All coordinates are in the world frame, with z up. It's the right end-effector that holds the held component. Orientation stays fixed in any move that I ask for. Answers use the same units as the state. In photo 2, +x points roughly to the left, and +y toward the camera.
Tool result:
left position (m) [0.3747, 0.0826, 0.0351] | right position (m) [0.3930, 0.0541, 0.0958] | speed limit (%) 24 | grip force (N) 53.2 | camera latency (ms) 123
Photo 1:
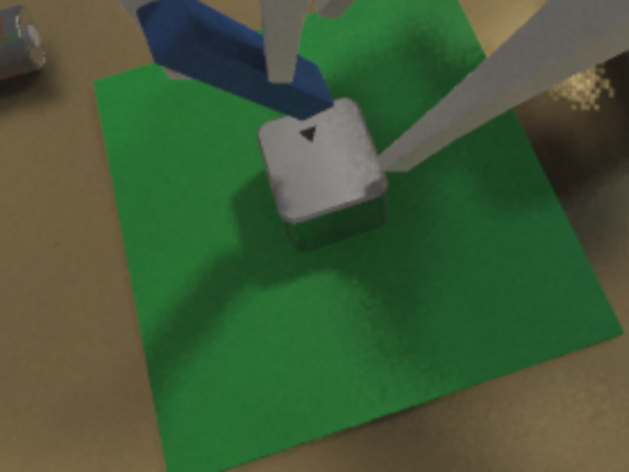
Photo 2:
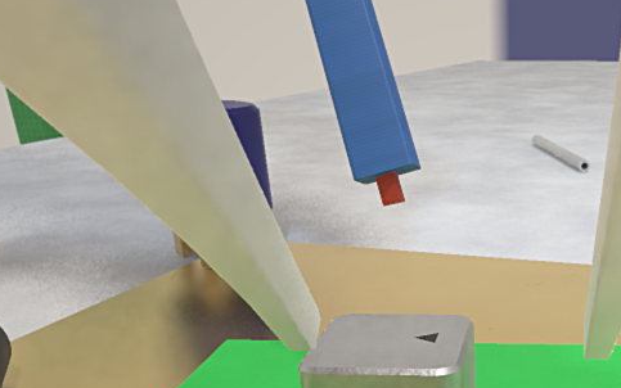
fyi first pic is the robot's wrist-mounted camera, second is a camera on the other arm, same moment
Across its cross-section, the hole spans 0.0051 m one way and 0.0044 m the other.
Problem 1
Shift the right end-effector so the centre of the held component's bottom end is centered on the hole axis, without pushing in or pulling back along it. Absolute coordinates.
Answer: [0.3890, 0.0517, 0.0958]
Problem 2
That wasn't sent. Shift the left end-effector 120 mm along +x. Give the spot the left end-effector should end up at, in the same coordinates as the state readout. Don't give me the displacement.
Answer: [0.4947, 0.0826, 0.0351]
